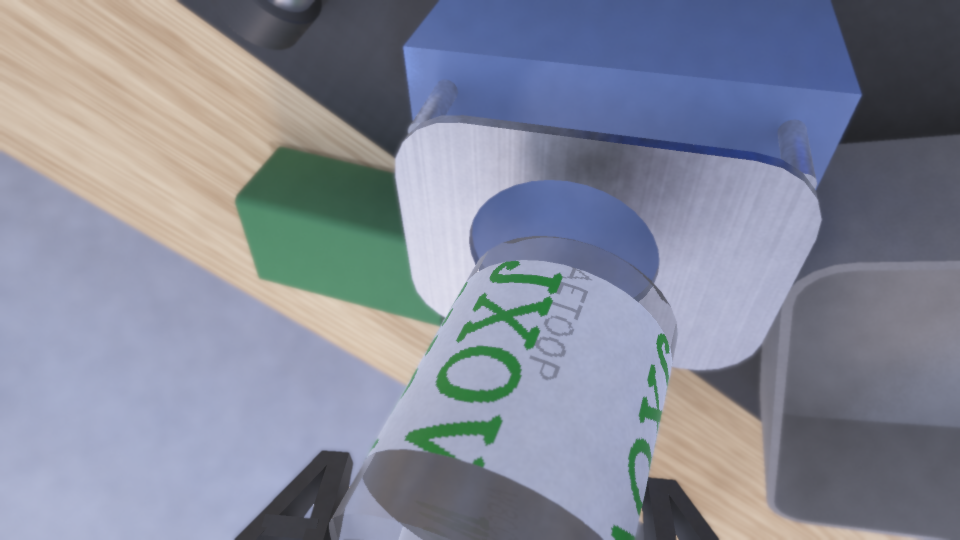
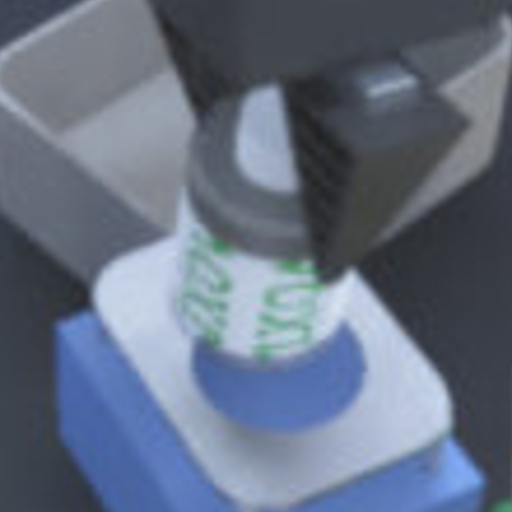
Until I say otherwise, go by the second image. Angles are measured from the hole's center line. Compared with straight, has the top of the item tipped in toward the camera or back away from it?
It has tipped 5 degrees in toward the camera.

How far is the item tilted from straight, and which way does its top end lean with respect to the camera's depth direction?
5 degrees, top end toward the camera

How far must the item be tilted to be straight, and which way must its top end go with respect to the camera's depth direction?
5 degrees, top end away from the camera

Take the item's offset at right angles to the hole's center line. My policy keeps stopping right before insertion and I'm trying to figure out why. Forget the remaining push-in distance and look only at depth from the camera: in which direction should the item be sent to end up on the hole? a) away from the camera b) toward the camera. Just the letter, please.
b

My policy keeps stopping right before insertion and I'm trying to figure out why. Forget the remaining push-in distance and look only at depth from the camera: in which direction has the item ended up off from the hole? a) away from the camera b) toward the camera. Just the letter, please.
a

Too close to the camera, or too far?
Too far.

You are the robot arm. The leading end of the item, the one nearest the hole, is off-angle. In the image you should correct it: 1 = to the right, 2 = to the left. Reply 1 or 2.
1

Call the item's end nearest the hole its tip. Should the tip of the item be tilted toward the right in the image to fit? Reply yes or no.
yes

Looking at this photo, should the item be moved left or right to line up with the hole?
It should be moved right.

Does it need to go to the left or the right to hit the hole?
right

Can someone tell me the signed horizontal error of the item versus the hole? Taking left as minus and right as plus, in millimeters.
-7 mm
